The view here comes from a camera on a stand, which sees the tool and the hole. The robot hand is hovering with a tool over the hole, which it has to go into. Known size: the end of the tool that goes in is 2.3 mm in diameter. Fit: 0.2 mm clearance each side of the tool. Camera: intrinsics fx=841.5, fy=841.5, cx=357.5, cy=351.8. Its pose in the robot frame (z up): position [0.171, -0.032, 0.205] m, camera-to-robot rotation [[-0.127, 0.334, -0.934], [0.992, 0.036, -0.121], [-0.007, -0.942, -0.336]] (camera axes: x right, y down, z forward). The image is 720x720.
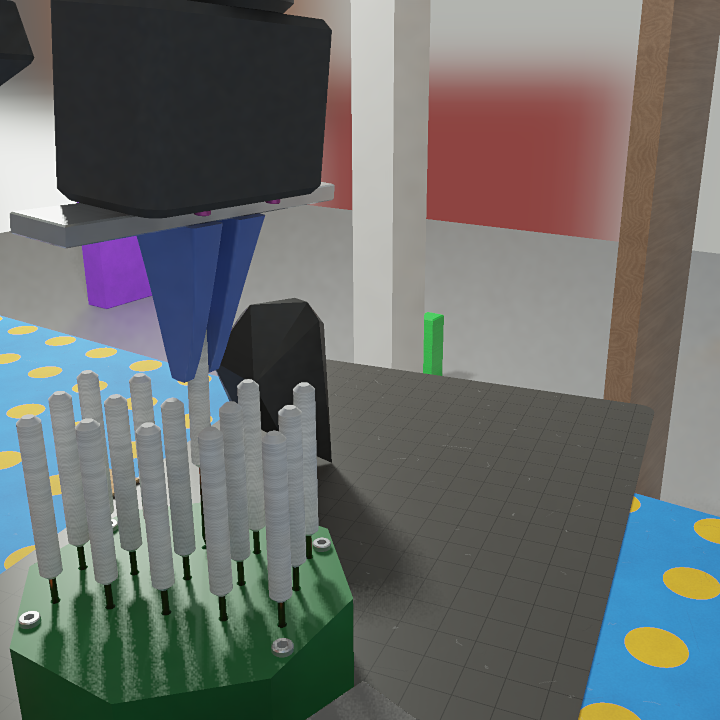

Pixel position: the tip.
x=205, y=544

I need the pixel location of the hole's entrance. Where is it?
x=206, y=547

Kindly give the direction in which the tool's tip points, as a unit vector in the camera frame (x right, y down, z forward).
[-0.01, 0.96, 0.30]

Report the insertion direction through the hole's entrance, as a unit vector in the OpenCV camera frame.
[0.01, 0.94, 0.34]

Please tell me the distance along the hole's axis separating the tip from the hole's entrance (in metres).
0.0010 m

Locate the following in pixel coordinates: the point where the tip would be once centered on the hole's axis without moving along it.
x=206, y=544

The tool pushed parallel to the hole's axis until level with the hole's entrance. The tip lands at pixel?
x=206, y=547

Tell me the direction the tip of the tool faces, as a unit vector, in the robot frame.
[0.04, -0.01, -1.00]

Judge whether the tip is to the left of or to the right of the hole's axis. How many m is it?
left, 0.0001 m

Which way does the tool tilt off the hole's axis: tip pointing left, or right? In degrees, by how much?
left, 2 degrees

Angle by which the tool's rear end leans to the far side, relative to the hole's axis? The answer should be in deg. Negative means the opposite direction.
2

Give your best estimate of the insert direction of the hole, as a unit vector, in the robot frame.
[0.00, 0.00, -1.00]

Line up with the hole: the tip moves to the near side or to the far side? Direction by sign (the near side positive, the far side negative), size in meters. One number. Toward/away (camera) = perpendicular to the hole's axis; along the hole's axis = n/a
0.0000

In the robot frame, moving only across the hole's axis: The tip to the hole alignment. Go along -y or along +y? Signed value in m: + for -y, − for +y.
-0.0001
